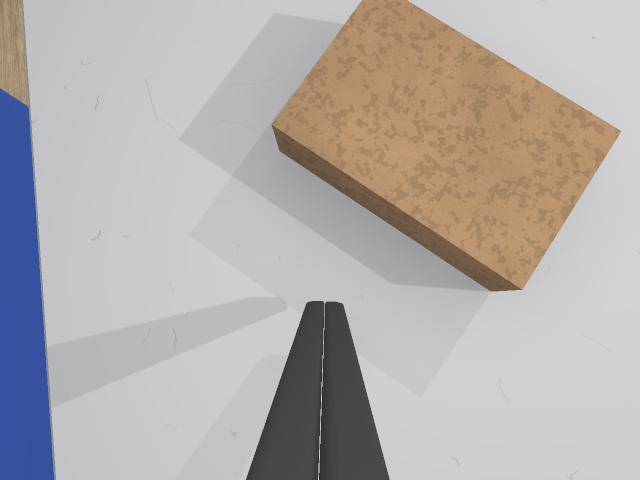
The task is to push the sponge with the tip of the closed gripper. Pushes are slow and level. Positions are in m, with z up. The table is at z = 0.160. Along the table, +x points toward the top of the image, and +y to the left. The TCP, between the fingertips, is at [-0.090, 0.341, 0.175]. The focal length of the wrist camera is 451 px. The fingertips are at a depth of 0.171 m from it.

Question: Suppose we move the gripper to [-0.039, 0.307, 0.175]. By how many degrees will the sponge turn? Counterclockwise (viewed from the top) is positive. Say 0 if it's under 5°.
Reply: 0

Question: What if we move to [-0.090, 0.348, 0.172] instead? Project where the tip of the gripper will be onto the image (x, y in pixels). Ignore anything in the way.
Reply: [305, 305]

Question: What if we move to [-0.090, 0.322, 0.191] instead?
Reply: [380, 306]

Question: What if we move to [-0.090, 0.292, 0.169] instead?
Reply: [449, 305]
